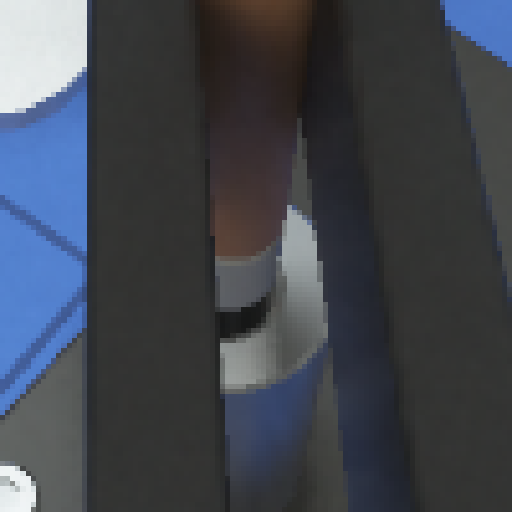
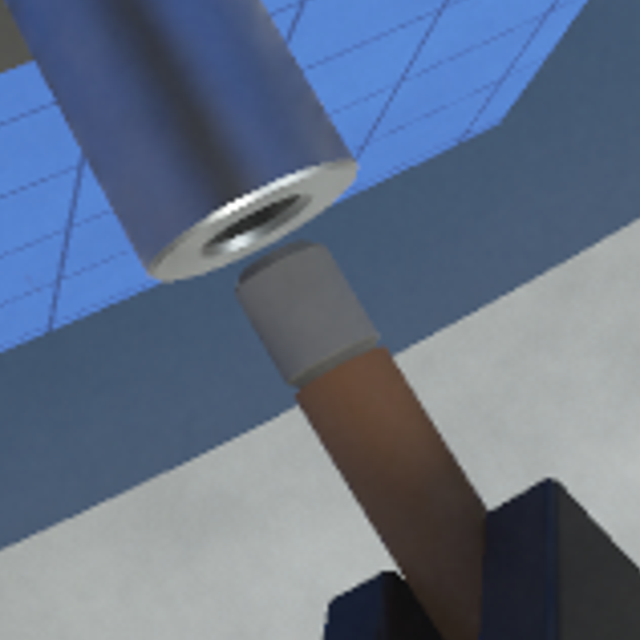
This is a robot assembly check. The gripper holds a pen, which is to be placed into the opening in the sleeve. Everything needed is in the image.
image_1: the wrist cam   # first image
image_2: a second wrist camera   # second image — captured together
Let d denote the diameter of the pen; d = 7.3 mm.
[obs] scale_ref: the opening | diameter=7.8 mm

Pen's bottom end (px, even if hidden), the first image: (226, 268)
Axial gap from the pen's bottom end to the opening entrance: 3 mm
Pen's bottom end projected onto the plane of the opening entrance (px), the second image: (254, 227)

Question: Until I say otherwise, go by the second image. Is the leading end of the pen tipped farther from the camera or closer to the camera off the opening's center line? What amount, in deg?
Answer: 0.0°
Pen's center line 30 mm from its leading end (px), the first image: (248, 58)
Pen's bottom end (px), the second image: (273, 258)
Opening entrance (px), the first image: (222, 284)
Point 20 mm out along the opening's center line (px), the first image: (236, 156)
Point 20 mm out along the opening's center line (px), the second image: (401, 470)
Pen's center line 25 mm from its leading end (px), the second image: (459, 564)

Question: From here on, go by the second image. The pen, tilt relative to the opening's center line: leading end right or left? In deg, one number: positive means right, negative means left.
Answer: 0.0

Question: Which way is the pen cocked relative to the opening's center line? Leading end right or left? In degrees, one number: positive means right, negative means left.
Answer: 0.0
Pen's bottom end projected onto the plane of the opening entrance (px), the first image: (224, 284)
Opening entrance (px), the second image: (256, 226)
